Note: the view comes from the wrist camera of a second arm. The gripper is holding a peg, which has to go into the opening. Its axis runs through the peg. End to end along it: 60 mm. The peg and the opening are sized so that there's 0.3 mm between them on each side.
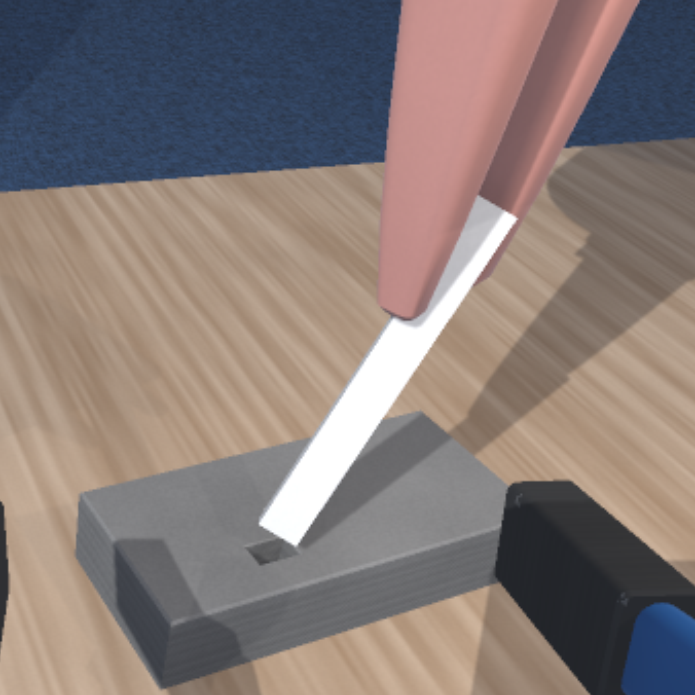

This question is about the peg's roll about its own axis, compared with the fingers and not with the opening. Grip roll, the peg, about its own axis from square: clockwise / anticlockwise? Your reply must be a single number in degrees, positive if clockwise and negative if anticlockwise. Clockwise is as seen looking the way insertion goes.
-28.7
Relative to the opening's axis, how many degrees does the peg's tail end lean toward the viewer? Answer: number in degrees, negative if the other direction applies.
-28.0
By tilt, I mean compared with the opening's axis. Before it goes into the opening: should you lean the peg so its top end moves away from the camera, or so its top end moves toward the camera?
toward
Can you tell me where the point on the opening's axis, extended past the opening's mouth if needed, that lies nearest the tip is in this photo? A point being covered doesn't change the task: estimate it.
(276, 533)
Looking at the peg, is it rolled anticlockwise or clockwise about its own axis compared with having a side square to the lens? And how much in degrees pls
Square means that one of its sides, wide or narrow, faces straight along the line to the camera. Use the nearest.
anticlockwise, 7.9°
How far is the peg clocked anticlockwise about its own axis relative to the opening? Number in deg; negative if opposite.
-41.6
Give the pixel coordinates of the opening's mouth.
(272, 549)
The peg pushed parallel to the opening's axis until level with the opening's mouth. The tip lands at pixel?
(273, 548)
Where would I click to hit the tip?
(277, 532)
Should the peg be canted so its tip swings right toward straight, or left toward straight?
Right
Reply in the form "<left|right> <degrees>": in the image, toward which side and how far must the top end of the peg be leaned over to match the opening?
left 19.4
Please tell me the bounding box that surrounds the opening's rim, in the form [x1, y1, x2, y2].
[246, 535, 299, 563]
